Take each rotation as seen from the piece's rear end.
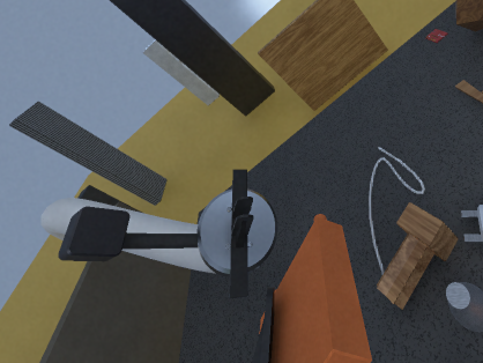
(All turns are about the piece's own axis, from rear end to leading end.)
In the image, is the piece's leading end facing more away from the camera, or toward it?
away
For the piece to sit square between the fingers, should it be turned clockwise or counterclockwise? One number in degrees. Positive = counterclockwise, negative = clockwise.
24
